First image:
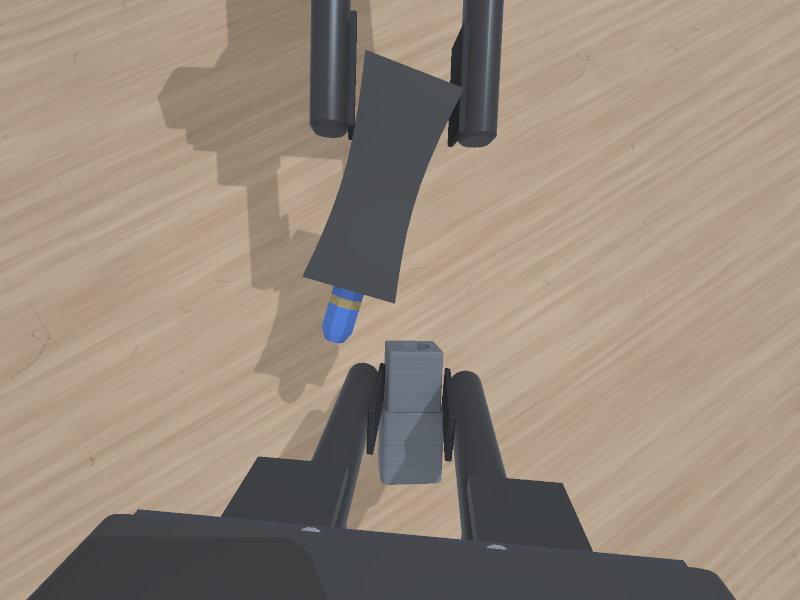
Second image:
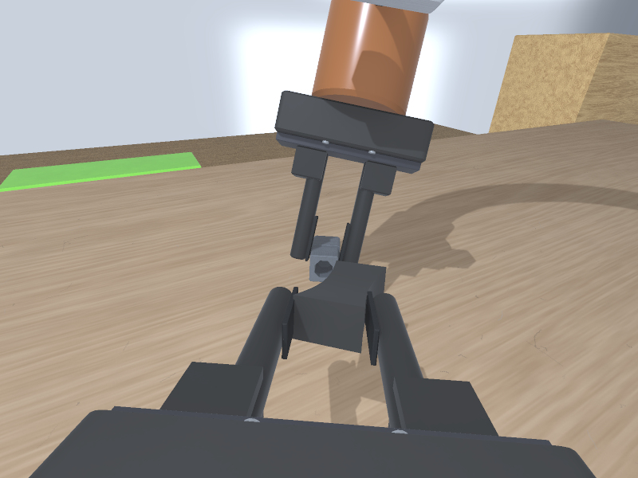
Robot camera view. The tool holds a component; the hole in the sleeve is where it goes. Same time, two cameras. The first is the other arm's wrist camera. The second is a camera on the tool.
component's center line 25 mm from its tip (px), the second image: [358, 280]
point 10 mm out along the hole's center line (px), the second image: [322, 274]
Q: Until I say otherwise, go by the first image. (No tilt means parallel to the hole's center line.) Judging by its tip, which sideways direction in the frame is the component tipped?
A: Left
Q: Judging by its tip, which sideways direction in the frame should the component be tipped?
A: Right
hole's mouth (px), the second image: [323, 269]
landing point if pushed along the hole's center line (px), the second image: [365, 270]
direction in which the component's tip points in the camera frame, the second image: [0.31, -0.15, 0.94]
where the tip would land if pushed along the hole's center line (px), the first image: [333, 345]
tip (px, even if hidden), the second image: [365, 271]
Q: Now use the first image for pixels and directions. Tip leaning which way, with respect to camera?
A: Away from the camera.
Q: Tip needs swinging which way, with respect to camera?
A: Toward the camera.
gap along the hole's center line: 0.2 cm
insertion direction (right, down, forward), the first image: [-0.04, 0.99, 0.10]
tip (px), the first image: [333, 339]
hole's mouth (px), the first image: [412, 345]
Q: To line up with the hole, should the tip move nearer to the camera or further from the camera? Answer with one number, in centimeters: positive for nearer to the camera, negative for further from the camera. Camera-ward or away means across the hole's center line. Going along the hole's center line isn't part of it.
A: -0.3
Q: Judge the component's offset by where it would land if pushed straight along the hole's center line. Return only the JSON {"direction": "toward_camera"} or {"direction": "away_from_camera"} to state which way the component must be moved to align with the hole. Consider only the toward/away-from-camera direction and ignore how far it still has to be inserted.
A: {"direction": "away_from_camera"}
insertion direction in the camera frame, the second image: [0.06, -0.26, 0.96]
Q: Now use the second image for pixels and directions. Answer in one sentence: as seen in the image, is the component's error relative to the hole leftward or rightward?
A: Its error is rightward.
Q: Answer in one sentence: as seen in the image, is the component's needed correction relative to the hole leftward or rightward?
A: Its needed correction is leftward.
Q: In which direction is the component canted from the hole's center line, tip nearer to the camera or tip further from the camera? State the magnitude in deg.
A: 7° further
